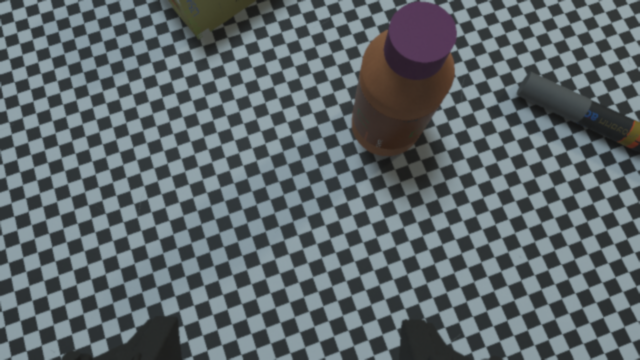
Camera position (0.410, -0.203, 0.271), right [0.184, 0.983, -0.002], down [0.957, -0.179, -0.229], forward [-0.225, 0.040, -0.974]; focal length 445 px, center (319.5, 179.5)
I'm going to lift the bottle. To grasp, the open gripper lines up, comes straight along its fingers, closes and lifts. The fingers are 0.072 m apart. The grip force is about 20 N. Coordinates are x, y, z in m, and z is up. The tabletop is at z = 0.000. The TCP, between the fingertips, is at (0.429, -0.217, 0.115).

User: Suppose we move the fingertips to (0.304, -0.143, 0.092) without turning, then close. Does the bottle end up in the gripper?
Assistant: Yes.
